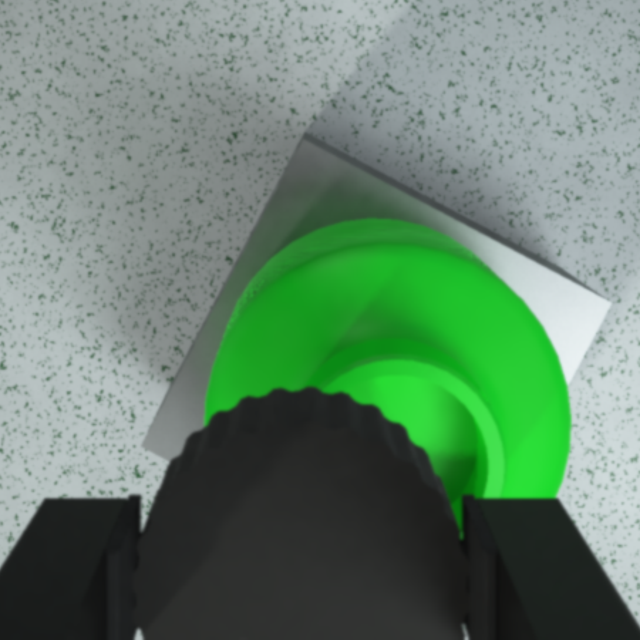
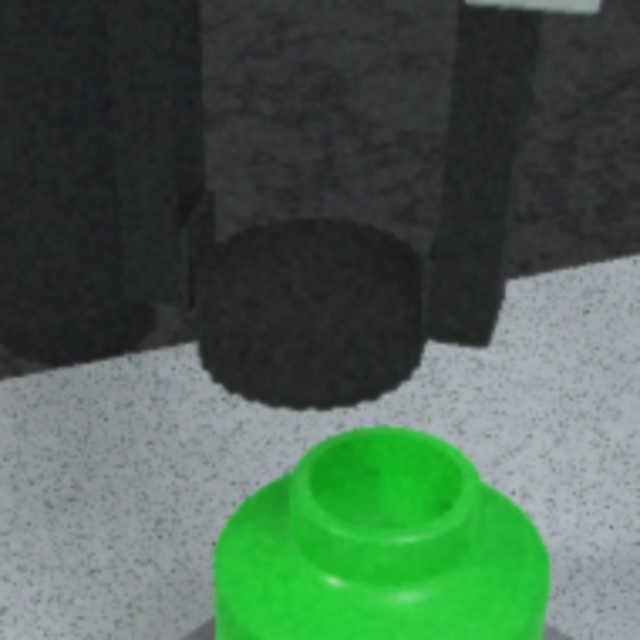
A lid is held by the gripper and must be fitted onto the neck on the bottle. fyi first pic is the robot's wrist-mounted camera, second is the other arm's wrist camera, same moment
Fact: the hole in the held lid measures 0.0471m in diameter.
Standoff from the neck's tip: 34 mm
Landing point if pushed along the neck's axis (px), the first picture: (302, 462)
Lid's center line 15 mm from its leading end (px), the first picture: (301, 582)
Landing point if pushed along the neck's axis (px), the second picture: (307, 466)
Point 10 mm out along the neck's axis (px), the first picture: (402, 486)
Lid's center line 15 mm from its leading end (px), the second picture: (311, 286)
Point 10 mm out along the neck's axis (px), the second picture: (387, 445)
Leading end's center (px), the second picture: (309, 346)
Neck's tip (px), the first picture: (397, 466)
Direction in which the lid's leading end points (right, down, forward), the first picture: [0.00, 0.00, 1.00]
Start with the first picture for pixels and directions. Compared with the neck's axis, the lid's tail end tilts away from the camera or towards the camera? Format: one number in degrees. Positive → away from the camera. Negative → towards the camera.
0
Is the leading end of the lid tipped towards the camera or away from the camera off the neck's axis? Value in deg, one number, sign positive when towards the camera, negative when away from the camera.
0
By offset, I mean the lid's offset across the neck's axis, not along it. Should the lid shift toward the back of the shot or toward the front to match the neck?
Toward the back
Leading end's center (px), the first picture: (301, 537)
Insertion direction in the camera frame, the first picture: [0.01, 0.00, 1.00]
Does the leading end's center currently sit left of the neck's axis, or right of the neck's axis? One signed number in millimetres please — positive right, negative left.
-19
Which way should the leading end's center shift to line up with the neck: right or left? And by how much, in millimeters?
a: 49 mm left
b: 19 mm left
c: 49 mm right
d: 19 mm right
d
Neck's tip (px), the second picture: (385, 479)
